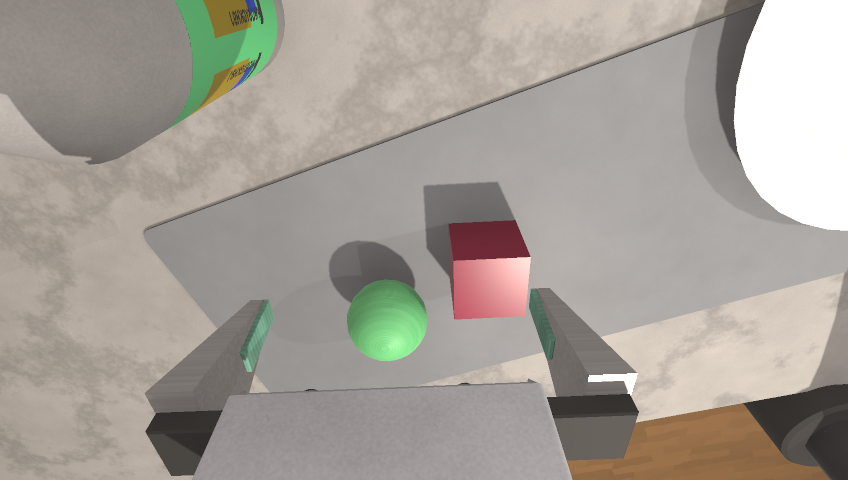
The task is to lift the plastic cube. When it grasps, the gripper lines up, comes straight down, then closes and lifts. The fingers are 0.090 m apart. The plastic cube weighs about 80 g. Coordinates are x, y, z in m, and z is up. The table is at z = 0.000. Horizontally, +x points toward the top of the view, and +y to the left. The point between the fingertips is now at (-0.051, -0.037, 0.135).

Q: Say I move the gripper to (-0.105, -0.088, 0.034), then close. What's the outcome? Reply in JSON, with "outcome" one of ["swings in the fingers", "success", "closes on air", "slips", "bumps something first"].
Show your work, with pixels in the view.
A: Open fingertips: (418, 268) and (565, 262)
Their height above the table: 0.034 m
Way in: clear.
The fingers overlap it by 0.011 m from their tips.
Width at the pads: 0.044 m
Once gripped, the pads press on it head-on.
Weight: about 80 g
Center of mass: (485, 268), 0.010 m horizontally from the middle of where it's gripped
The pads can hold that.
Answer: {"outcome": "success"}
